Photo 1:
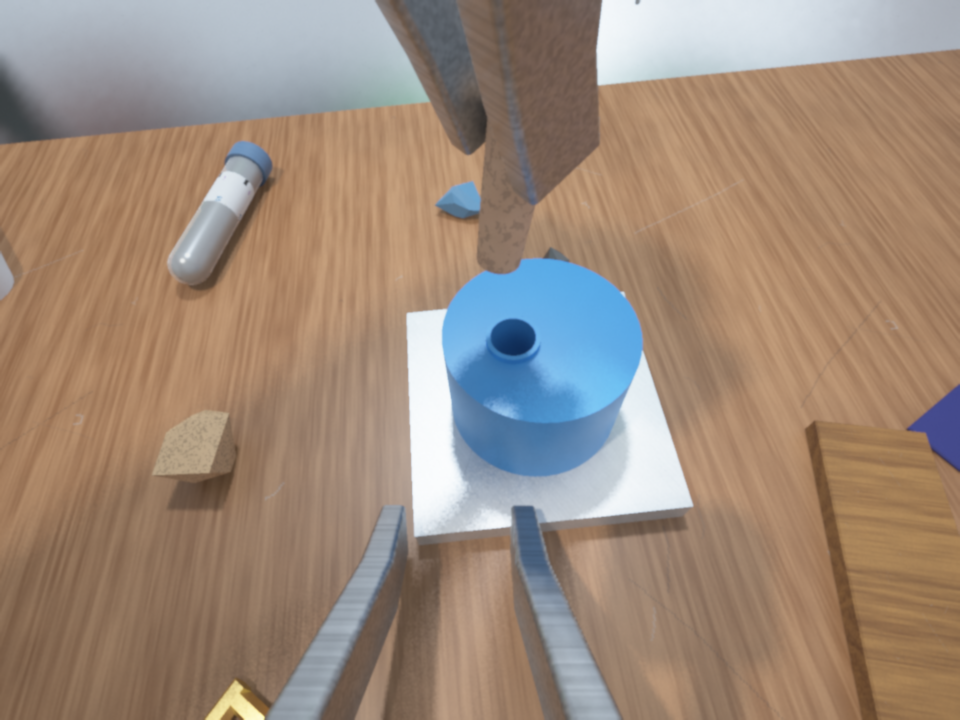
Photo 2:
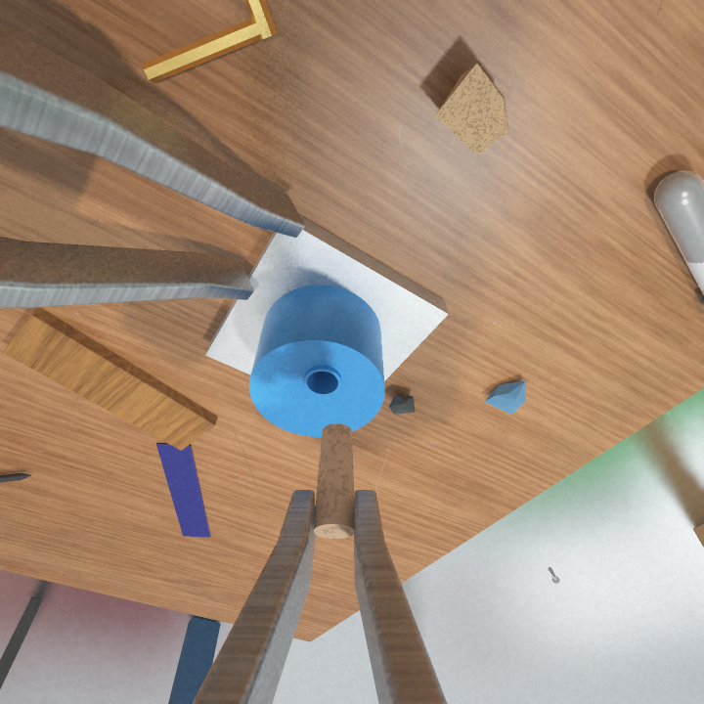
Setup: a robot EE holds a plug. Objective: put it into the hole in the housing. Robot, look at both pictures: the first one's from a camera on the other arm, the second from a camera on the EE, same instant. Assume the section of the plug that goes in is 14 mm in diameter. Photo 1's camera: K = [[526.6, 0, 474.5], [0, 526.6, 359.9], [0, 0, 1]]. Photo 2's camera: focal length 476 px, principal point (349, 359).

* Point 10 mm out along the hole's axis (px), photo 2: (321, 398)
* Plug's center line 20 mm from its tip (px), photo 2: (335, 476)
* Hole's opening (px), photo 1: (513, 336)

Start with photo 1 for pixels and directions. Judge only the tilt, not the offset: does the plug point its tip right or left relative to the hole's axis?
Left
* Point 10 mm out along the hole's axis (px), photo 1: (513, 317)
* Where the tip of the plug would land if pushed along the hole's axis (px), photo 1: (498, 321)
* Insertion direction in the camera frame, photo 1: [0.04, 0.54, 0.84]
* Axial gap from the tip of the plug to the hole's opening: 29.1 mm
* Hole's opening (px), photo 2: (322, 383)
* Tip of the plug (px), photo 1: (498, 259)
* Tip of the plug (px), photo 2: (337, 431)
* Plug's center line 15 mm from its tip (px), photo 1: (505, 214)
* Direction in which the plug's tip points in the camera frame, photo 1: [-0.09, 0.62, 0.78]

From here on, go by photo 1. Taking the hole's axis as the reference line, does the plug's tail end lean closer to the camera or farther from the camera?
Farther

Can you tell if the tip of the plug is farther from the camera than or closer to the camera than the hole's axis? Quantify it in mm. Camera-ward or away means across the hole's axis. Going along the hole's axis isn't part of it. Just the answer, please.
5.8 mm farther

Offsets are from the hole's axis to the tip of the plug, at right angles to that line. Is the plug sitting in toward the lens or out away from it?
out
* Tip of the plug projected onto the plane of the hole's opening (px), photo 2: (338, 383)

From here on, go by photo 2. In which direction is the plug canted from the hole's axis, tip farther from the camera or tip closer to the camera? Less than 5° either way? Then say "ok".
Closer

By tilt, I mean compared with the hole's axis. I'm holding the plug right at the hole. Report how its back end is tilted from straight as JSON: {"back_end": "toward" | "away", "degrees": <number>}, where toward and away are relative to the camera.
{"back_end": "away", "degrees": 9.3}
